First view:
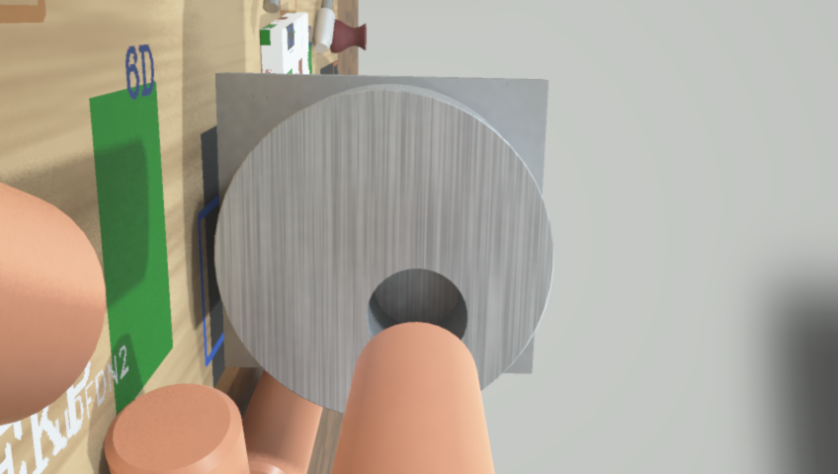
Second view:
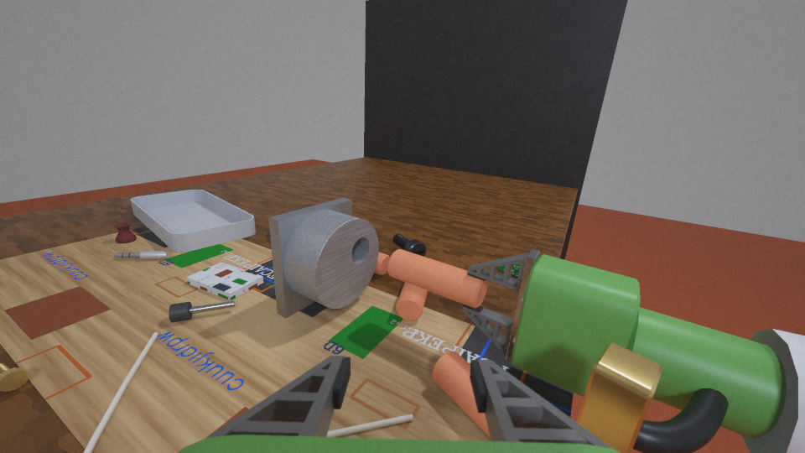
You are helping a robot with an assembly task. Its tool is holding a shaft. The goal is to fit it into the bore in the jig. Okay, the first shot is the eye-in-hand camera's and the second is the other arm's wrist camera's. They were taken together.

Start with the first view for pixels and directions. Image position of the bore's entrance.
(416, 317)
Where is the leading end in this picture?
(415, 377)
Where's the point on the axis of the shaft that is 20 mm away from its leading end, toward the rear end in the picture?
(414, 417)
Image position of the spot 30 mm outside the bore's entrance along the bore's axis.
(416, 358)
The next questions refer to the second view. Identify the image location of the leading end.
(394, 262)
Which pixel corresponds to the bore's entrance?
(360, 250)
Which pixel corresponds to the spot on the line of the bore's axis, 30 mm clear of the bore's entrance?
(384, 258)
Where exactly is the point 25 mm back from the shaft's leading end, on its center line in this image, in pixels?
(417, 270)
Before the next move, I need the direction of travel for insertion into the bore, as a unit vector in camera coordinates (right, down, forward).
[-0.84, -0.23, 0.49]
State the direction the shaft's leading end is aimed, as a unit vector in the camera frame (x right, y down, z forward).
[-0.84, -0.23, 0.49]
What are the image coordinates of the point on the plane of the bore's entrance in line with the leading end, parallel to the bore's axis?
(360, 250)
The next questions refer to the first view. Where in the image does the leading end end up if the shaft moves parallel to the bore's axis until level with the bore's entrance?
(416, 317)
